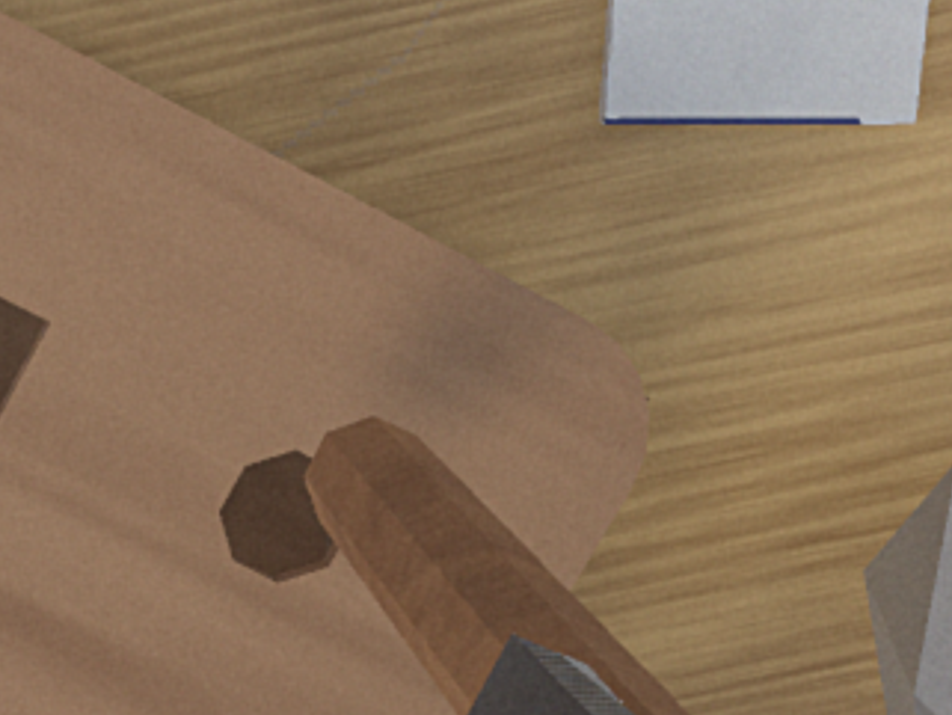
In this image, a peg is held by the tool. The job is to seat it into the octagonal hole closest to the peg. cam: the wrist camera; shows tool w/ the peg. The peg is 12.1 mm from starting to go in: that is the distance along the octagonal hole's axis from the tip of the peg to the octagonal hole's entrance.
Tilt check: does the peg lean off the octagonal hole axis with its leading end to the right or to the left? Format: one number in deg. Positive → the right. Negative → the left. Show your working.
Leading end at x=366, y=476
30 mm back along its center line: x=445, y=571
If it were straight, that would be at x=466, y=565
The difference has a component of 20.3 px to the left
At about 13.32 px/mm, that's 20.3 / 13.32 = 1.5 mm
Its back end leans asin(1.5 / 30) = 3° that way, so its leading end points to the right
Answer: 3
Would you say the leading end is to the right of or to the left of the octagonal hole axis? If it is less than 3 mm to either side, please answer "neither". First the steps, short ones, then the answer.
Leading end at x=366, y=476, octagonal hole at x=287, y=516
Gap along the axis ≈ 12.1 mm
Pushed straight in, it lands at x=333, y=446
Its miss has a component of 42.4 px to the right
Scale that way ≈ 10.98 px/mm
Offset = 42.4 / 10.98 = 3.9 mm
Answer: right
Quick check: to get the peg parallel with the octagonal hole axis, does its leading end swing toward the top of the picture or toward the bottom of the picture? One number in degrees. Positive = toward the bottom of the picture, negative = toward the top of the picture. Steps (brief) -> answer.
Leading end at x=366, y=476
30 mm back along its center line: x=445, y=571
If it were straight, that would be at x=466, y=565
The difference has a component of 5.2 px toward the bottom of the picture
At about 12.96 px/mm, that's 5.2 / 12.96 = 0.4 mm
Its back end leans asin(0.4 / 30) = 1° that way, so its leading end points toward the top of the picture
Answer: 1
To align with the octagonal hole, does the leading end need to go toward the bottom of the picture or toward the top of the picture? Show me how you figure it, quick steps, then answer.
Leading end at x=366, y=476, octagonal hole at x=287, y=516
Gap along the axis ≈ 12.1 mm
Pushed straight in, it lands at x=333, y=446
Its miss has a component of 70.0 px toward the top of the picture
Scale that way ≈ 10.76 px/mm
Offset = 70.0 / 10.76 = 6.5 mm
Answer: down
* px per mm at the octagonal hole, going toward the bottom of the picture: 10.7
